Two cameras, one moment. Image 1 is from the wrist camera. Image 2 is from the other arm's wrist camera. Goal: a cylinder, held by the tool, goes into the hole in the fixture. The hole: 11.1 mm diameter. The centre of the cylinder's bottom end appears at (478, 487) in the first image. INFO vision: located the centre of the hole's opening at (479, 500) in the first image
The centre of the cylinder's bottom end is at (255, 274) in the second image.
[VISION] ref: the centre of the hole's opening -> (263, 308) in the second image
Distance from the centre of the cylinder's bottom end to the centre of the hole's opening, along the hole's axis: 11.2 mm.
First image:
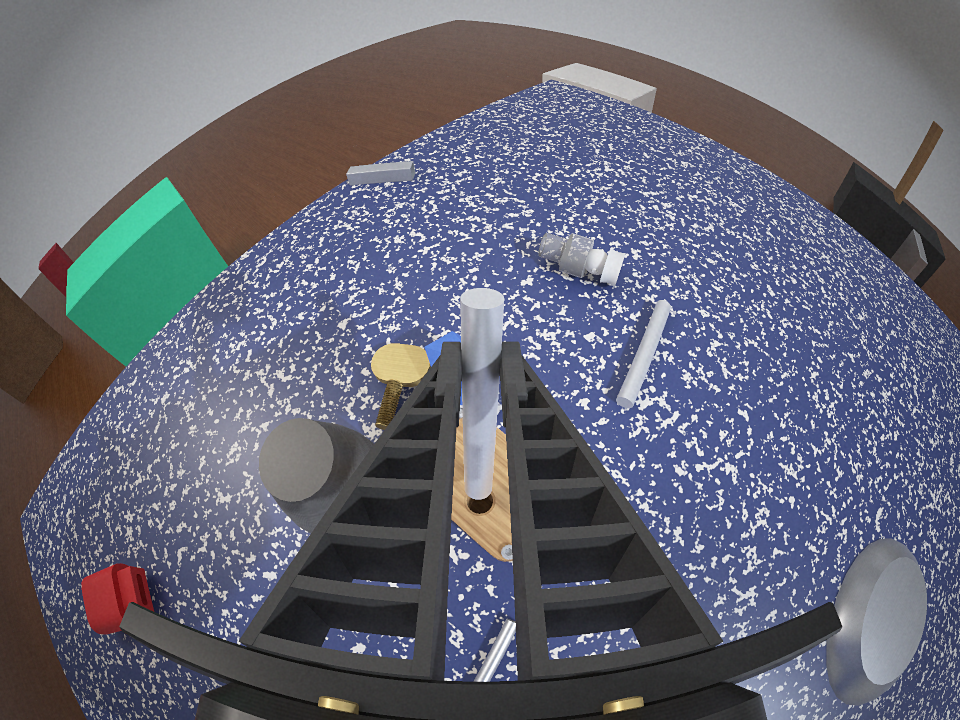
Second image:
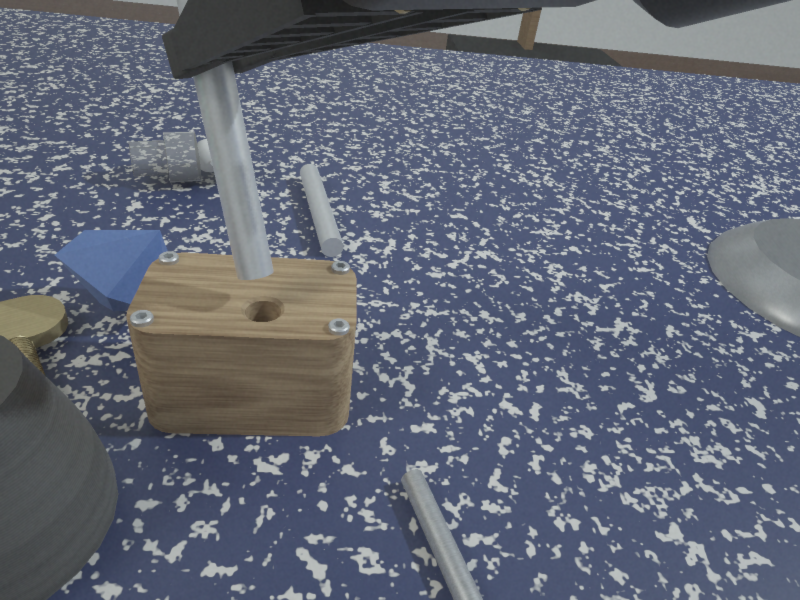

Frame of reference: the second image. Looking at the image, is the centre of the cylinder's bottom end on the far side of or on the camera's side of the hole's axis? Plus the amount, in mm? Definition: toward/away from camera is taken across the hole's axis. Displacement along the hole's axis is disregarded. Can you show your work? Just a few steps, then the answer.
Tip at (255, 274), hole at (263, 308)
Gap along the axis ≈ 11.2 mm
Pushed straight in, it lands at (256, 303)
Its miss has a component of 5.2 px away from the camera
Scale that way ≈ 1.94 px/mm
Offset = 5.2 / 1.94 = 2.7 mm
Final answer: far side, 2.7 mm

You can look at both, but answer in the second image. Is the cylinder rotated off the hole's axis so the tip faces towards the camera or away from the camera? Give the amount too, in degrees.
towards, 20 degrees

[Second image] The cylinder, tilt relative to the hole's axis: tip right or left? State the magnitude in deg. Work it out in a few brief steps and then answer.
Tip at (255, 274)
50 mm back along its center line: (219, 102)
If it were straight, that would be at (248, 112)
The difference has a component of 30.0 px left
At about 3.91 px/mm, that's 30.0 / 3.91 = 7.7 mm
Its upper end leans asin(7.7 / 50) = 9° that way, so its tip points right
Final answer: right, 9 degrees

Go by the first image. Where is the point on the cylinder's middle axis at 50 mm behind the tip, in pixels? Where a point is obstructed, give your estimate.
(480, 396)

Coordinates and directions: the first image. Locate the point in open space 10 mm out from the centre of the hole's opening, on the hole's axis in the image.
(478, 496)

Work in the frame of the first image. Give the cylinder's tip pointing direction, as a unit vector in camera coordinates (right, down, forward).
[-0.02, 0.78, 0.62]

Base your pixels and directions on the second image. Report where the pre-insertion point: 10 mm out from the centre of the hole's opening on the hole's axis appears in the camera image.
(262, 282)

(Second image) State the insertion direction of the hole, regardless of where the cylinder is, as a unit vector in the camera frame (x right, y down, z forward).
[-0.11, 0.79, 0.60]

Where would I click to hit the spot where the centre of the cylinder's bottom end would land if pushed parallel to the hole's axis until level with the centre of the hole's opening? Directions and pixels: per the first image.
(479, 493)

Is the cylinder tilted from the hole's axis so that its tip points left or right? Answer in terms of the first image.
left

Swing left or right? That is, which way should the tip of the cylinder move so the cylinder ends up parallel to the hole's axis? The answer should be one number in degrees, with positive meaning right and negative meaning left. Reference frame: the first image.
4
